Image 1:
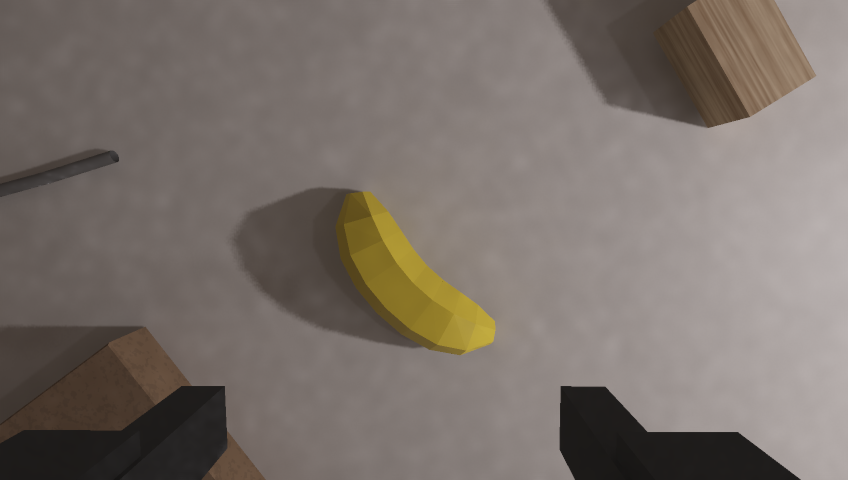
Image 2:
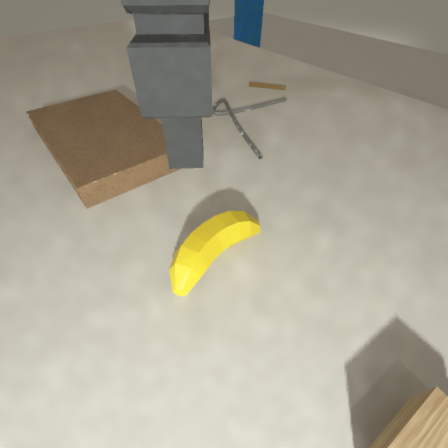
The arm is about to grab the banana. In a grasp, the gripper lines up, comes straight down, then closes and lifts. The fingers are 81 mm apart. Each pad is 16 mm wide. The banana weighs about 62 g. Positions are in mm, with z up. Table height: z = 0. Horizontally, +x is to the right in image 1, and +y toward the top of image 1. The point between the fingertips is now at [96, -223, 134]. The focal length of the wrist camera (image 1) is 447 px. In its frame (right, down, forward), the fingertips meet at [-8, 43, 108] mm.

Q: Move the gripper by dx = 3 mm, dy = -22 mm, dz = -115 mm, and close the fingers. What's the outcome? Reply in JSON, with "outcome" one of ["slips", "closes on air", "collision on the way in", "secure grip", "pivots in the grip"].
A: {"outcome": "slips"}

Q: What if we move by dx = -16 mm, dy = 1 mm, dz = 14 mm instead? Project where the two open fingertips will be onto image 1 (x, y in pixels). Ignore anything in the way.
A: [123, 444] and [504, 446]

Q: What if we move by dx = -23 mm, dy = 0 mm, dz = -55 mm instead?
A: [232, 344] and [453, 344]

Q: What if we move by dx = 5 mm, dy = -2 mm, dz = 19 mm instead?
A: [207, 473] and [609, 474]
